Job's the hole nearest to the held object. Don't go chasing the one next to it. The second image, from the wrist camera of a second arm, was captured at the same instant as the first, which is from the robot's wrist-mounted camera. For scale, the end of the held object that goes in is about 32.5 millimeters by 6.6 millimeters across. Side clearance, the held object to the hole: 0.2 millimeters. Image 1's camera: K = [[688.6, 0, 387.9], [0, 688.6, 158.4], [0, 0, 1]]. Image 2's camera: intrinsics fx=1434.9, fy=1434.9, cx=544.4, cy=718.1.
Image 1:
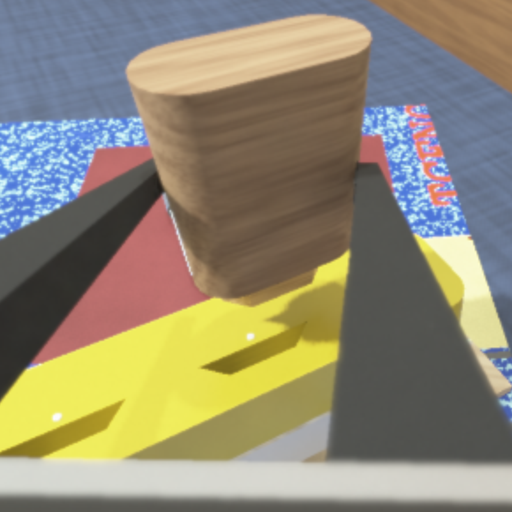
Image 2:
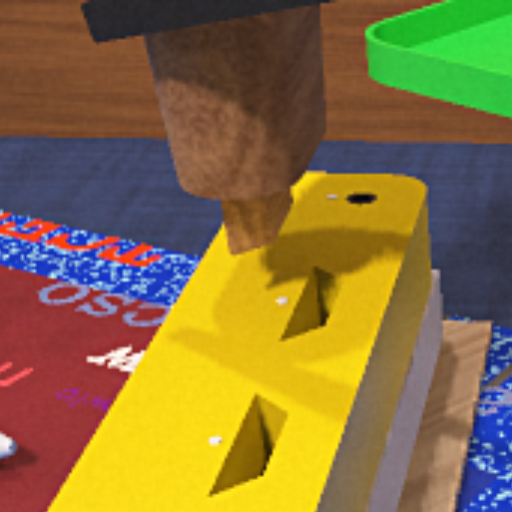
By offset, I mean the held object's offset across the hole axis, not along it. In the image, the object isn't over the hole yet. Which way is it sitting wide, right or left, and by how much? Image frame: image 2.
Left, 7.4 mm
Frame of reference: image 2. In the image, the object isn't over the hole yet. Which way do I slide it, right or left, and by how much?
Right, 7.4 mm
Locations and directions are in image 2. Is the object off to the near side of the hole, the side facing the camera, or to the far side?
far
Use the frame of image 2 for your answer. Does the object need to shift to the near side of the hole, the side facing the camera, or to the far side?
near
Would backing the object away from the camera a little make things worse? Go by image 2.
Yes
